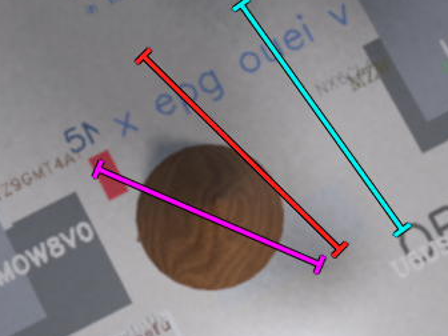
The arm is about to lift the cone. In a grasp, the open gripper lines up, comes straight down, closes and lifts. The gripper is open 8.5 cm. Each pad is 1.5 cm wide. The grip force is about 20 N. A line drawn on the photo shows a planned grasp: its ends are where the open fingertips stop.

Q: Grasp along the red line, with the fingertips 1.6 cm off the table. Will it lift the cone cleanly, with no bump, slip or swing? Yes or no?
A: No
